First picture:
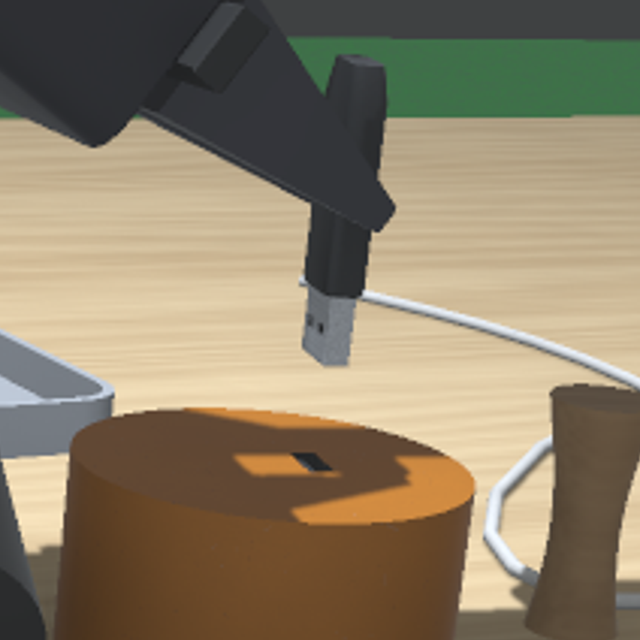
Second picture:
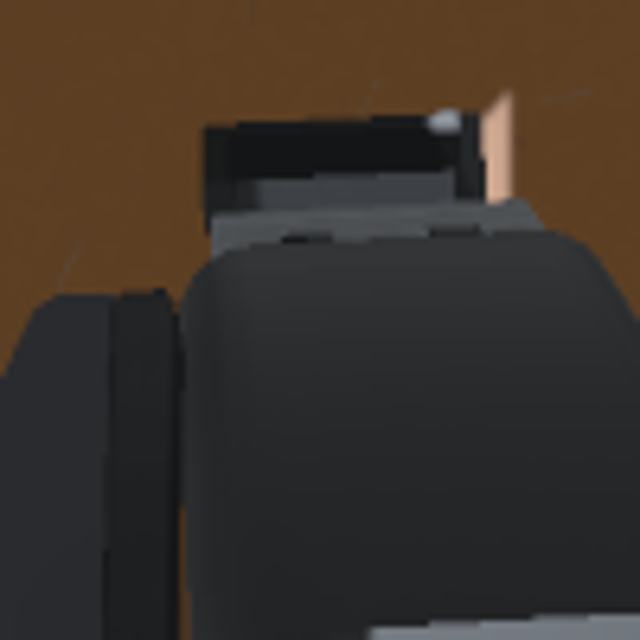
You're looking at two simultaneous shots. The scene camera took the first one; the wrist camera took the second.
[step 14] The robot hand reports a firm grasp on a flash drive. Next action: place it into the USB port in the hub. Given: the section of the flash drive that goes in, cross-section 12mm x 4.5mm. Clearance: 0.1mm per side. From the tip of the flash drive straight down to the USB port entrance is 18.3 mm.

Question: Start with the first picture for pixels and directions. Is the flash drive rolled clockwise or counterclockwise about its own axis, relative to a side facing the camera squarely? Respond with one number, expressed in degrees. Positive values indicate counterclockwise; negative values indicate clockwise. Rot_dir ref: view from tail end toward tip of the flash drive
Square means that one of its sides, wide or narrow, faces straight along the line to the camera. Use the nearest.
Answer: +20.0

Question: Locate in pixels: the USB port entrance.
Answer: (312, 462)

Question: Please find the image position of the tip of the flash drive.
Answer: (324, 358)

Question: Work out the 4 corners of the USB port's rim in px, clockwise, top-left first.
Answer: (288, 452), (314, 452), (336, 473), (310, 472)

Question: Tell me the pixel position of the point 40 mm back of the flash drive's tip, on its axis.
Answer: (353, 121)

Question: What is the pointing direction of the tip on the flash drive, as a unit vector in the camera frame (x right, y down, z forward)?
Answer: [-0.07, 0.94, 0.34]

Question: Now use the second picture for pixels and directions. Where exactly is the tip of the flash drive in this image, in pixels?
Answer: (372, 266)

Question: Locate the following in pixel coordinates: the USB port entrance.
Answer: (344, 174)

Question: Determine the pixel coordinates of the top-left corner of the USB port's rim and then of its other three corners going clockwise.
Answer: (200, 124), (483, 111), (487, 223), (203, 237)

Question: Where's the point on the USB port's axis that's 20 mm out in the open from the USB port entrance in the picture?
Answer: (375, 275)

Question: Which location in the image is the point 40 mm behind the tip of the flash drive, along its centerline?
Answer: (483, 607)

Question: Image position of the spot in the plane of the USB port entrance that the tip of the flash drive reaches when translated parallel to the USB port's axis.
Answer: (343, 175)

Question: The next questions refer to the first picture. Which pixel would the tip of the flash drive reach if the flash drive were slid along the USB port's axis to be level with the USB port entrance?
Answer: (311, 462)

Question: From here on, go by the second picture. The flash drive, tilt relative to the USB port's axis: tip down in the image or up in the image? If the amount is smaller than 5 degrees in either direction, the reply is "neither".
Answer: neither
